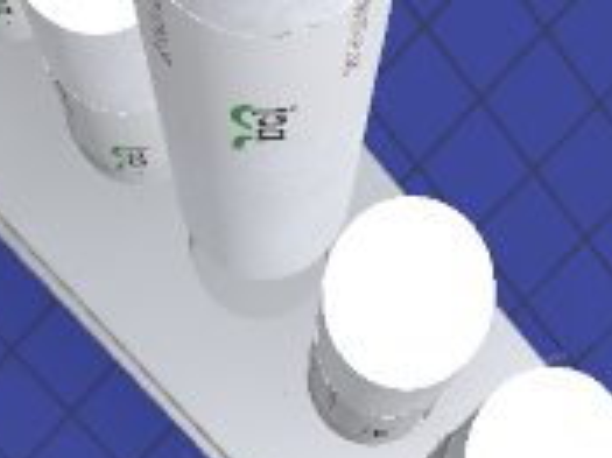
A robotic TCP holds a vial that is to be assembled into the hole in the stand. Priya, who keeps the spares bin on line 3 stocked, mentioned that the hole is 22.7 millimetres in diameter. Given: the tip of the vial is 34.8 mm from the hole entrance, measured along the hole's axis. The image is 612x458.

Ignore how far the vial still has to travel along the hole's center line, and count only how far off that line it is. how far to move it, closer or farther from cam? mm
farther, 6 mm

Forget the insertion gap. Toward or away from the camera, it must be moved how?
Away from the camera

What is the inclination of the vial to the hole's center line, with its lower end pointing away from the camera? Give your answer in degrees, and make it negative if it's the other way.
+0.4

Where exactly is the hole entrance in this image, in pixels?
(259, 241)

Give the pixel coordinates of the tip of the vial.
(263, 184)

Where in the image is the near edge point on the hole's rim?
(260, 319)

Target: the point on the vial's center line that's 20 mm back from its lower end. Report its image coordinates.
(263, 93)

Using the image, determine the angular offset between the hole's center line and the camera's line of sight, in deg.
19.9

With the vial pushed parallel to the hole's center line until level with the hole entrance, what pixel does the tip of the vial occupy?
(264, 285)

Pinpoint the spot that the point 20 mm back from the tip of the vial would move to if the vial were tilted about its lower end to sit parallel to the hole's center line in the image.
(263, 91)

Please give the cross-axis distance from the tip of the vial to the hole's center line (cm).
0.6
